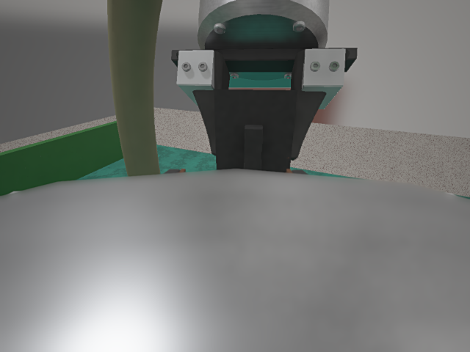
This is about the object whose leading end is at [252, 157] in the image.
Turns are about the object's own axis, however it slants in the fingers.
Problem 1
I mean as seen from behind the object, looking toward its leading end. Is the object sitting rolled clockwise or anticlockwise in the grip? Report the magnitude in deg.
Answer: 0°
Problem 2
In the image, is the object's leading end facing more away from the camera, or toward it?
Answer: Toward
